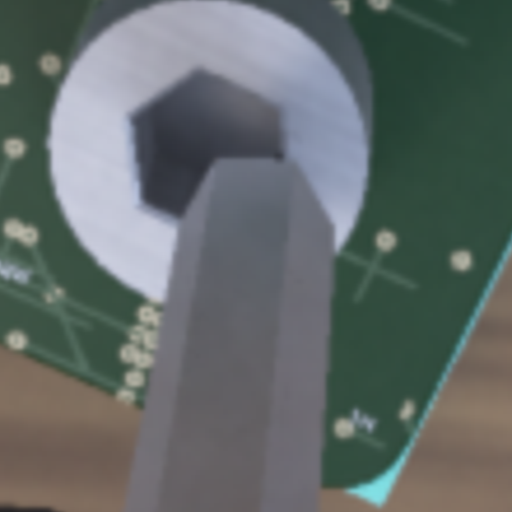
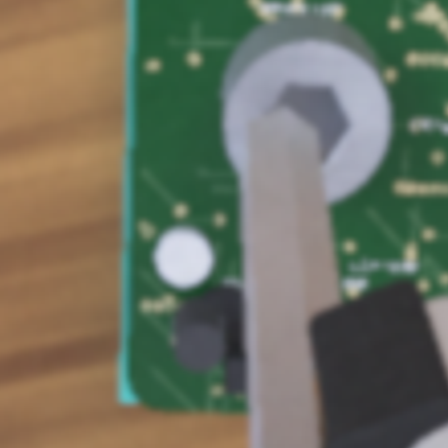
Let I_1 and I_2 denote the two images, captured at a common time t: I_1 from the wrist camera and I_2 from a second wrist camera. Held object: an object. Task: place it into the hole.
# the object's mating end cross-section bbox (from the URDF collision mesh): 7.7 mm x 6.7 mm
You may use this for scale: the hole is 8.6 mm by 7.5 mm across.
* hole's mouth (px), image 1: (208, 157)
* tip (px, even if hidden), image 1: (257, 223)
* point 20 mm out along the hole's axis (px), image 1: (178, 285)
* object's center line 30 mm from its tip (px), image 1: (230, 439)
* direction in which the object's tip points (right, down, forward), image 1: [-0.05, -0.49, 0.87]
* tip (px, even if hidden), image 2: (278, 145)
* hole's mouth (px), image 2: (307, 126)
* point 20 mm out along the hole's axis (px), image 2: (320, 199)
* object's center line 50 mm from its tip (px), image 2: (299, 388)
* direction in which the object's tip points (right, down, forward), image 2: [0.02, -0.57, 0.82]
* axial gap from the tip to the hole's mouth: 6.1 mm
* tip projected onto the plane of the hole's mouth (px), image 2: (275, 124)
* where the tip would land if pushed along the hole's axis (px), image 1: (264, 186)
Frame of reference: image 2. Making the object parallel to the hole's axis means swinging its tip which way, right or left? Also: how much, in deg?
left, 1 degree
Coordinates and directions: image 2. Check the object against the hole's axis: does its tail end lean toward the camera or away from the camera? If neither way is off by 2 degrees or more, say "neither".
neither
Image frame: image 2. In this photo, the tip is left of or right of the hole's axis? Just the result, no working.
left
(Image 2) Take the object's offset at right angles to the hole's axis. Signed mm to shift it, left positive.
-3.0 mm
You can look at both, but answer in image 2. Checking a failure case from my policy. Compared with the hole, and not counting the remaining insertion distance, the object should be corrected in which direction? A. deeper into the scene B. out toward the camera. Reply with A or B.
A
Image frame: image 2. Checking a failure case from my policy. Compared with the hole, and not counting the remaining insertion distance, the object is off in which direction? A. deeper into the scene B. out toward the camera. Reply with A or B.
B
